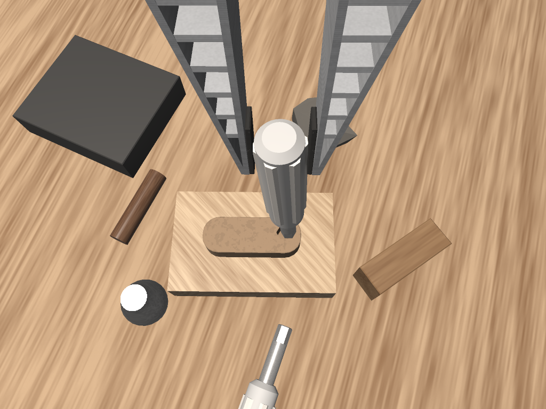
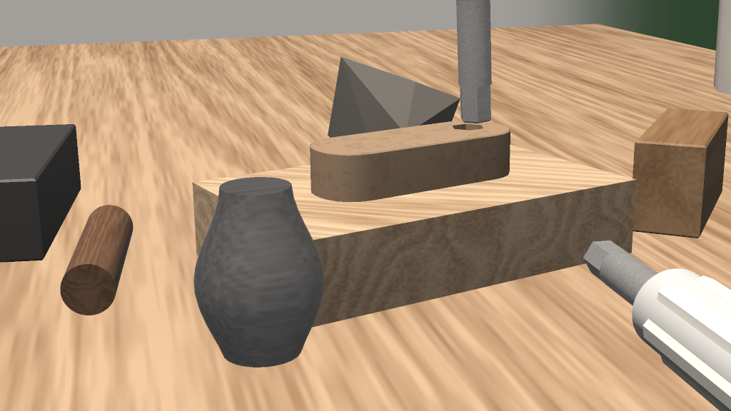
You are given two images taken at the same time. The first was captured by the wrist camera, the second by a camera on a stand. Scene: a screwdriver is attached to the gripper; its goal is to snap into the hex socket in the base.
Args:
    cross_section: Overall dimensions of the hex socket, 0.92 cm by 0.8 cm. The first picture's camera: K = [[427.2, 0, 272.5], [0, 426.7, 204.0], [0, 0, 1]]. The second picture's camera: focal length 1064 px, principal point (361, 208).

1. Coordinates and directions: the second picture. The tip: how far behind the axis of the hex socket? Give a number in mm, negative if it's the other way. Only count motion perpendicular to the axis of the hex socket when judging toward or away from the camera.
1.4

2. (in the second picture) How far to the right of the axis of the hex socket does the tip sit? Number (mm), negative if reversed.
2.1

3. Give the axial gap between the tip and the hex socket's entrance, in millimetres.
1.6 mm

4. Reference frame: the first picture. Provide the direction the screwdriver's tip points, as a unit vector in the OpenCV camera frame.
[0.06, 0.34, 0.94]

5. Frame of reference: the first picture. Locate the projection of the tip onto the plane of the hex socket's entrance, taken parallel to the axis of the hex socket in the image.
(288, 232)

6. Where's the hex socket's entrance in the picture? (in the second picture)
(467, 127)

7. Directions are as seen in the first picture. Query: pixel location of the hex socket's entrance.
(284, 232)

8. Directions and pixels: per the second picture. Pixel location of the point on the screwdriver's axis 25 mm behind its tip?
(473, 28)

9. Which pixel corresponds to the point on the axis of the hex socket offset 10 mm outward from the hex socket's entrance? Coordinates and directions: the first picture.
(284, 227)

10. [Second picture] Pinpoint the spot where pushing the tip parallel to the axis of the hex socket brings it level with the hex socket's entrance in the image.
(475, 126)

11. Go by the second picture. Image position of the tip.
(475, 120)

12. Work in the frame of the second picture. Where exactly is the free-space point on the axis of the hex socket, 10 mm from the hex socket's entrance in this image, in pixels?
(468, 90)

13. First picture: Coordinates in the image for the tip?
(288, 232)

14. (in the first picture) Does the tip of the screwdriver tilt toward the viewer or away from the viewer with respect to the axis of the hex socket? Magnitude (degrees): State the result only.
Away, 0.2°

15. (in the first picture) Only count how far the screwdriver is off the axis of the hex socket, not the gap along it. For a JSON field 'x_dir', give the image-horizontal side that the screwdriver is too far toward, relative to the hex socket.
right

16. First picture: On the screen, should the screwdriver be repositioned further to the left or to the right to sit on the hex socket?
It should be repositioned further to the left.
